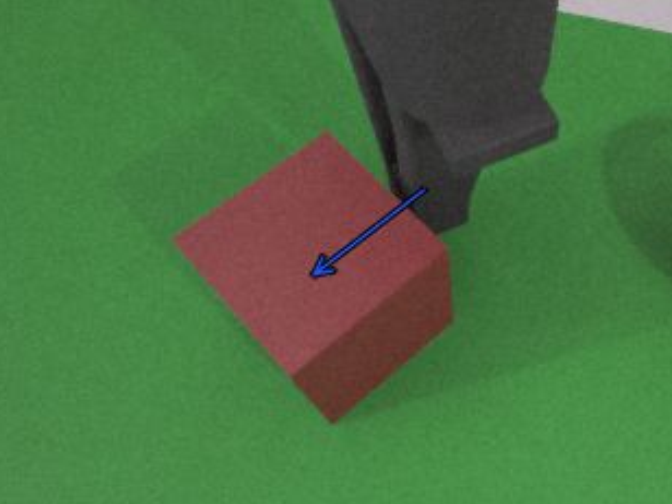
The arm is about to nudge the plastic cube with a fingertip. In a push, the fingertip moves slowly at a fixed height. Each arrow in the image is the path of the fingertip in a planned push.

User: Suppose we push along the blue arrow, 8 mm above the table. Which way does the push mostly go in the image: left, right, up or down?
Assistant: left

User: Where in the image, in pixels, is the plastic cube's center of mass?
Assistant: (329, 285)

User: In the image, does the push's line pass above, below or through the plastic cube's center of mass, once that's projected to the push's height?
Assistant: Above it

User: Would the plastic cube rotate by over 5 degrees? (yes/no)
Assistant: yes
